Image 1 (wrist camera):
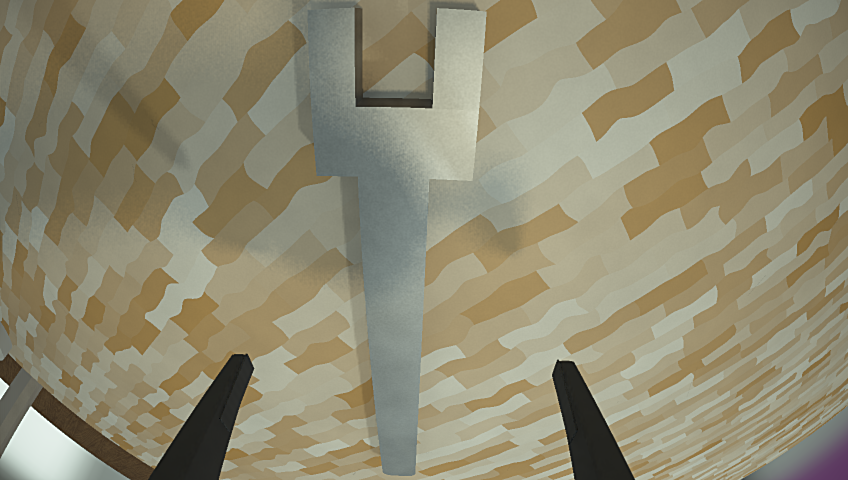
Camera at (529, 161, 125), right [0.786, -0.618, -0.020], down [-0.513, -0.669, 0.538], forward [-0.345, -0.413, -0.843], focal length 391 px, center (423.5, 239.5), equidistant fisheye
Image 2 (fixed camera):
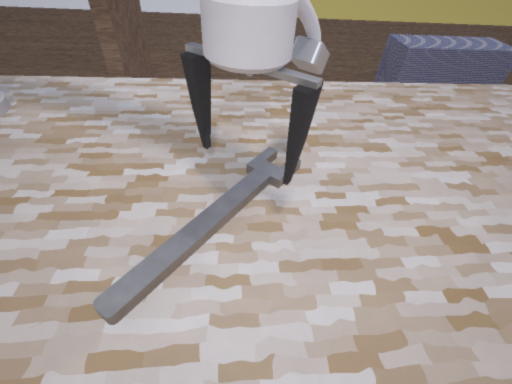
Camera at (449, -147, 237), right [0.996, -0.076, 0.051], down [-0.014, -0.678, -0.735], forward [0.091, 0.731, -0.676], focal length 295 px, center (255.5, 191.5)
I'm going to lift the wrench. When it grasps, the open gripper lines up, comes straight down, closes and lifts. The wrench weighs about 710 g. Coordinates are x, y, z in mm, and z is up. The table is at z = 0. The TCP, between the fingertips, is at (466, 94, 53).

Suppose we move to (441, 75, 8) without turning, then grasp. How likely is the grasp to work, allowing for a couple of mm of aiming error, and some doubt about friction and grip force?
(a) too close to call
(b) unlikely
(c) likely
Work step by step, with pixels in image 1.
Open fingertips: (289, 328) and (500, 332)
Their height above the table: 8 mm
Way in: clear.
The fingers overlap it by 6 mm from their tips.
Width at the pads: 22 mm
Once gripped, the pads press on it head-on.
Weight: about 710 g
Center of mass: (396, 325), 3 mm horizontally from the middle of where it's gripped
The pads can hold that.
Answer: c
